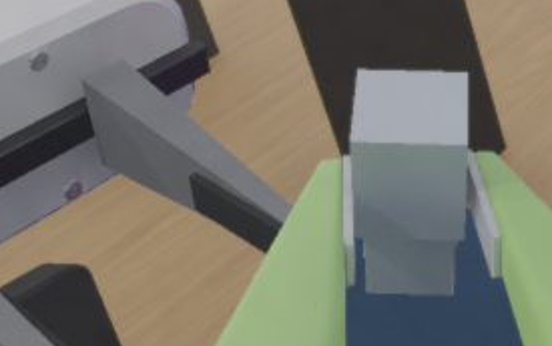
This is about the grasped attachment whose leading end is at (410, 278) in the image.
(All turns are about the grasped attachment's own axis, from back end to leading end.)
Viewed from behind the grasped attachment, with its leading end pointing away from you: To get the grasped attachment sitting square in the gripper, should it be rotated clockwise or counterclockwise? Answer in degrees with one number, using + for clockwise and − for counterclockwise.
-6
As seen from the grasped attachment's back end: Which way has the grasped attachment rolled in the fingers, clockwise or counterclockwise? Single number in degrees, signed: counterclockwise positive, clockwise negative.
-6
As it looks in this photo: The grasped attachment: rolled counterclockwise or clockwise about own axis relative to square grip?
clockwise
